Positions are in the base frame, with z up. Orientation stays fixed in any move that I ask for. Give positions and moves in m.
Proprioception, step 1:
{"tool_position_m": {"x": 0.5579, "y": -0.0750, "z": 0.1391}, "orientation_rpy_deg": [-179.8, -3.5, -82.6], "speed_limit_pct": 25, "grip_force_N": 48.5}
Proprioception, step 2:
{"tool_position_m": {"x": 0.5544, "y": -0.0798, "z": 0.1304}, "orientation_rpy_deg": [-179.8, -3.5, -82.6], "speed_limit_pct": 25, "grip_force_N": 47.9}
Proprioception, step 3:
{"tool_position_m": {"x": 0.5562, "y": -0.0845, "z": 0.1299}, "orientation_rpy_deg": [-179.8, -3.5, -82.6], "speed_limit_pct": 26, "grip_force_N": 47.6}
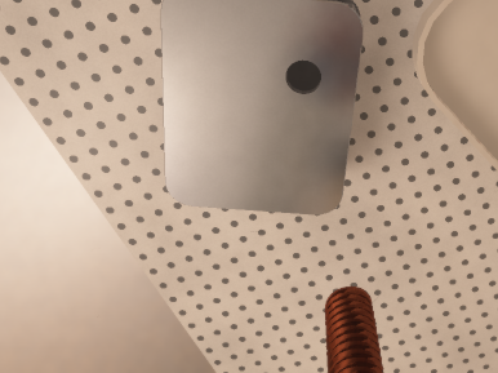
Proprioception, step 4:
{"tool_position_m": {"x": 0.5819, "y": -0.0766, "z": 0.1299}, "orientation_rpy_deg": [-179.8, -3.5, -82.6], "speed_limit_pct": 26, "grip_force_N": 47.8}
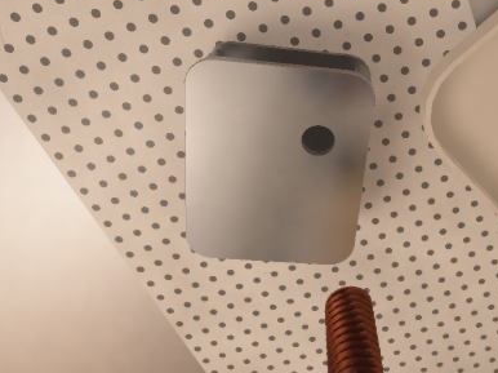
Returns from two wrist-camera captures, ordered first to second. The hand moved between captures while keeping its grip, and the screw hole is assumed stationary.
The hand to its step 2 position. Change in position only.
{"x": -0.0275, "y": -0.0032, "z": 0.0005}

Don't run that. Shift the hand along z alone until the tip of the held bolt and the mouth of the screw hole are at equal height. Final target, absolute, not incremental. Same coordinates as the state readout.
{"x": 0.5819, "y": -0.0766, "z": 0.0621}
